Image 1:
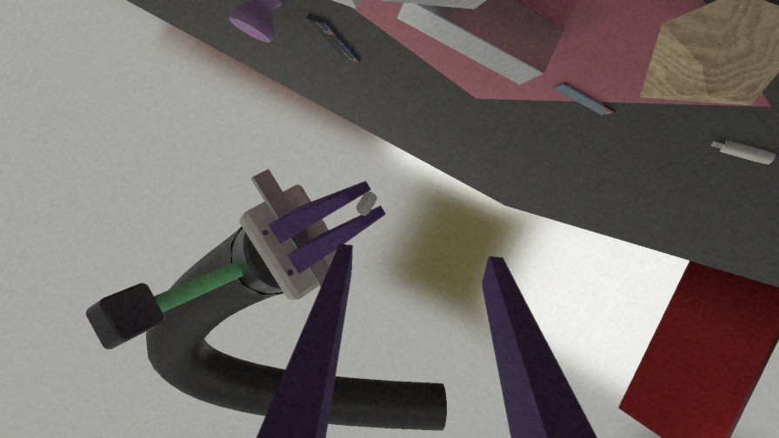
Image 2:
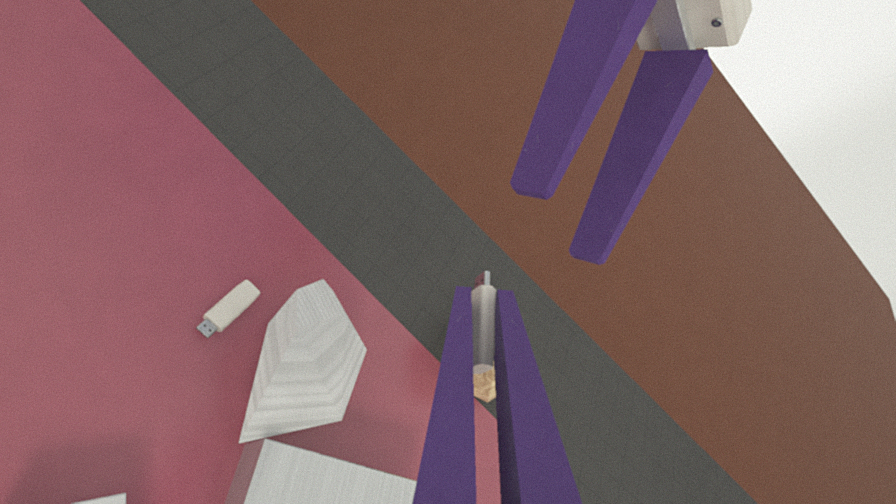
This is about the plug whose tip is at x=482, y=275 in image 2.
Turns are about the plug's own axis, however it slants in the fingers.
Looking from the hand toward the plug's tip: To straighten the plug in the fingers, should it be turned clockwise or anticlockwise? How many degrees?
26° anticlockwise
